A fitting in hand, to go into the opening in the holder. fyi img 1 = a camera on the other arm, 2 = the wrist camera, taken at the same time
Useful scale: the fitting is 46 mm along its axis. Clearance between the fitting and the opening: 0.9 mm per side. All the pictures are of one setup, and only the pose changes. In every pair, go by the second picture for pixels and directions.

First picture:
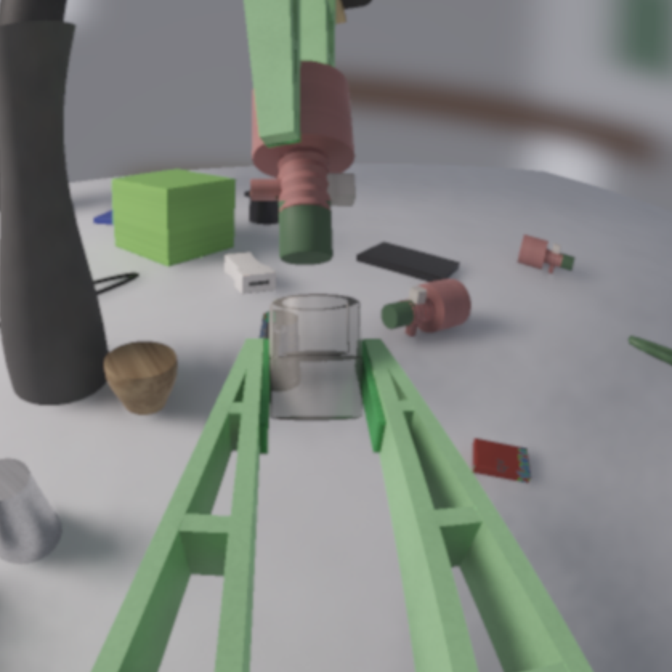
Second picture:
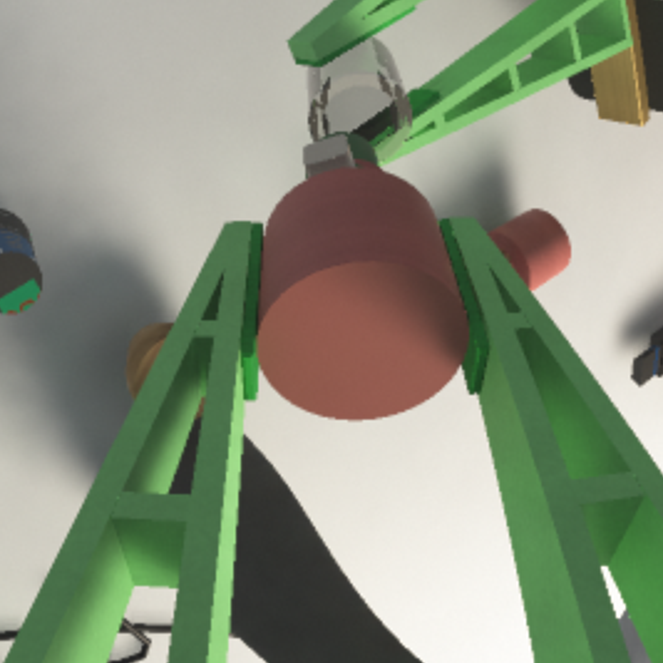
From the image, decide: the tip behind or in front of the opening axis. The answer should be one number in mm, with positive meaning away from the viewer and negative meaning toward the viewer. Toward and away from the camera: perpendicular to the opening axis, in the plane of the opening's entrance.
2.2
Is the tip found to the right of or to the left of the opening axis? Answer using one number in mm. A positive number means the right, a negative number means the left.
-4.4
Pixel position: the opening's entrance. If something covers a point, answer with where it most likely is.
[360, 121]
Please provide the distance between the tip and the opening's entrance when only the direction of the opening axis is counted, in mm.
10.9

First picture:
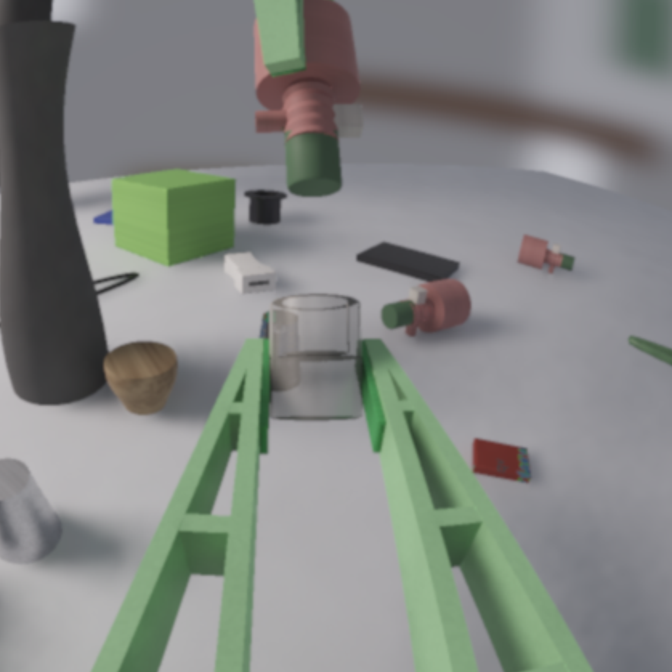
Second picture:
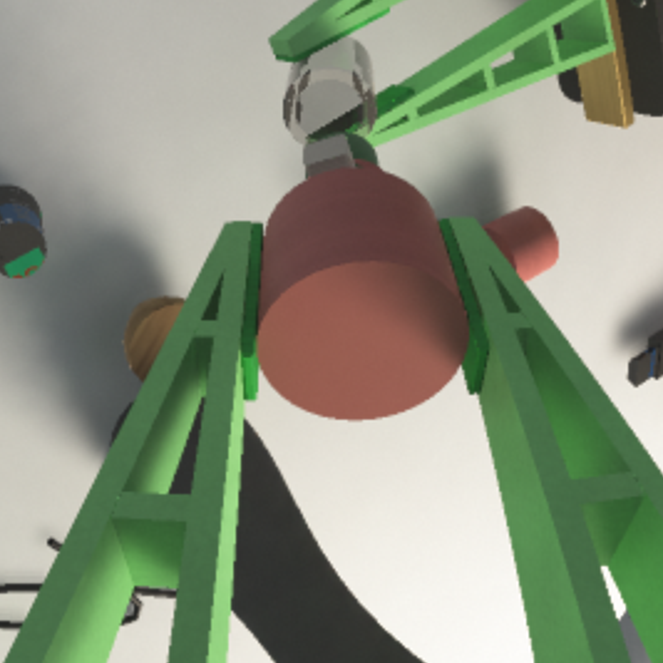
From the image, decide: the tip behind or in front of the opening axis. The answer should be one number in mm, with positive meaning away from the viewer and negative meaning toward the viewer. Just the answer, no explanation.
-1.2
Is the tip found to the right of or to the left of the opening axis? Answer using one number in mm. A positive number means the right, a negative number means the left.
2.5
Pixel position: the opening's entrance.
[329, 111]
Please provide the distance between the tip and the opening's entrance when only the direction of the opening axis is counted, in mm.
24.8
